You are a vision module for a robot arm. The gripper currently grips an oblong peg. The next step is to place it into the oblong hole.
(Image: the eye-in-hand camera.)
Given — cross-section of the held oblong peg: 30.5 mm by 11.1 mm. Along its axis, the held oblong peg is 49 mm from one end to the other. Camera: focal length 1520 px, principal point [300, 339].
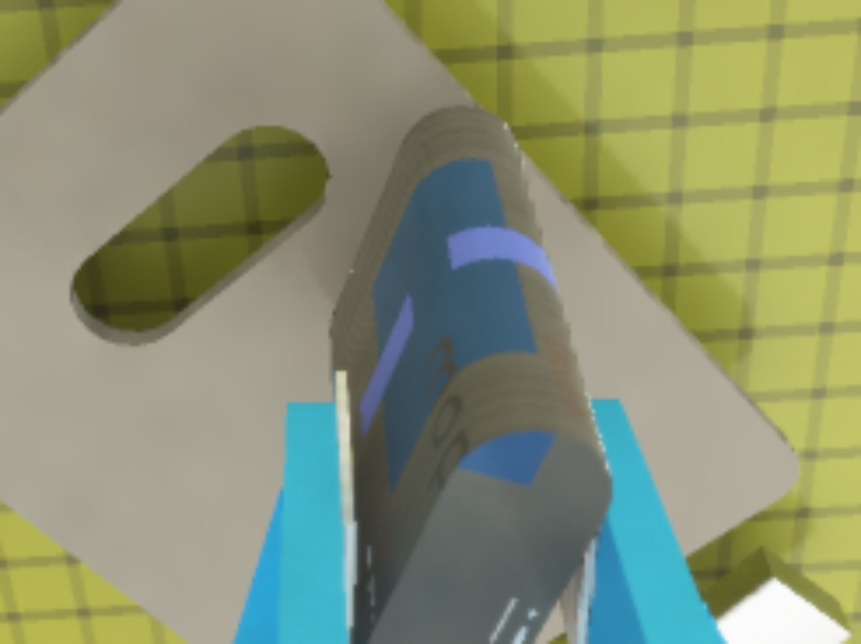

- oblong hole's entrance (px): [197, 240]
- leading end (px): [420, 247]
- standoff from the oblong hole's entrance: 0.005 m
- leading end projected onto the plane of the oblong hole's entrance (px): [416, 220]

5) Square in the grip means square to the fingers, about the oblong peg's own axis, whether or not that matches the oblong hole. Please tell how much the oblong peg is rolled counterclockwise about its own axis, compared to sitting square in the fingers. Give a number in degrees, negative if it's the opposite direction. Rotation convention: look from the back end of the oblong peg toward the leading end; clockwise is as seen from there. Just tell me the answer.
-19

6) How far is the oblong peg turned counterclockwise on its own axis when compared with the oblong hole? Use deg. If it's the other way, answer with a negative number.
29

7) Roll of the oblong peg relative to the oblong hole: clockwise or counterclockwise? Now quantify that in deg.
29 degrees counterclockwise

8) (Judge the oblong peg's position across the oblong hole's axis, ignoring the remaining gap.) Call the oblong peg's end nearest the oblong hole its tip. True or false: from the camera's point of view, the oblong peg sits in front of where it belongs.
True

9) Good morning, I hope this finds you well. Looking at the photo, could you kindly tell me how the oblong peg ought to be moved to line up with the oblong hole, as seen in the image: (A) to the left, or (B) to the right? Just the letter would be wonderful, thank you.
A

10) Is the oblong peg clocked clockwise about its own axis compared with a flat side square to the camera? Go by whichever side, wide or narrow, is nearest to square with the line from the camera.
yes
